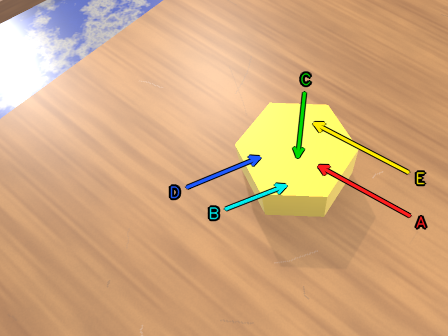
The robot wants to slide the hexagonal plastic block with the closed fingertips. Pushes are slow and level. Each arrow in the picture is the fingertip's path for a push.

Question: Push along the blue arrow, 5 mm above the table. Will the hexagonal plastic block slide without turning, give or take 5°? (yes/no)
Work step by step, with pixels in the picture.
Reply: The push goes from [187, 187] to [258, 157].
In the picture, it goes mostly right.
The center of mass is at [296, 159]. Projected to the push's height, it's at [296, 166].
The push's line passes above the center of mass.
Pushing right, above the center of mass, turns it clockwise.
Answer: no
